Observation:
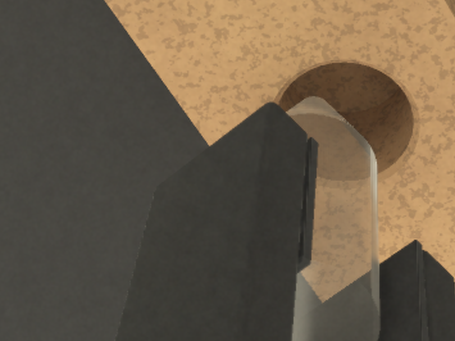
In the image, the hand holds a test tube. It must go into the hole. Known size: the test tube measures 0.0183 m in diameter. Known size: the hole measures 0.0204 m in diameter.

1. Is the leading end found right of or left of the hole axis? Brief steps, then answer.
Leading end at (314, 109), hole at (344, 126)
Gap along the axis ≈ 0.2 mm
Pushed straight in, it lands at (314, 109)
Its miss has a component of 31.0 px left
Scale that way ≈ 6.83 px/mm
Offset = 31.0 / 6.83 = 4.5 mm
So: left
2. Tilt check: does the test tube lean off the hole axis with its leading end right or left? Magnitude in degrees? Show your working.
Leading end at (314, 109)
30 mm back along its center line: (305, 232)
If it were straight, that would be at (304, 231)
The difference has a component of 0.9 px right
At about 8.03 px/mm, that's 0.9 / 8.03 = 0.1 mm
Its tail end leans asin(0.1 / 30) = 0° that way
So: 0 degrees
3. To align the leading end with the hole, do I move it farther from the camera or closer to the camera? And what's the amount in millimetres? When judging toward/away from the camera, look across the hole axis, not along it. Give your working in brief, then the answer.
Leading end at (314, 109), hole at (344, 126)
Gap along the axis ≈ 0.2 mm
Pushed straight in, it lands at (314, 109)
Its miss has a component of 15.5 px closer to the camera
Scale that way ≈ 5.87 px/mm
Offset = 15.5 / 5.87 = 2.6 mm
So: farther, 2.6 mm
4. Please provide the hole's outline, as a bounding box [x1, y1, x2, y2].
[275, 65, 413, 184]
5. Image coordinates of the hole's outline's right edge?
(413, 130)
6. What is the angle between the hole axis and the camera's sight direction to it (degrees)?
31 degrees
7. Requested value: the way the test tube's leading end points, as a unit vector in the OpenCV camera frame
[0.00, -0.46, 0.89]
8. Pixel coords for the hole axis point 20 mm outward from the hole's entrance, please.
(341, 204)
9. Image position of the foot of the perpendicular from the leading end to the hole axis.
(344, 127)
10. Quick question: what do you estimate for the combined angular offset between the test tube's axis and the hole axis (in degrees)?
0 degrees
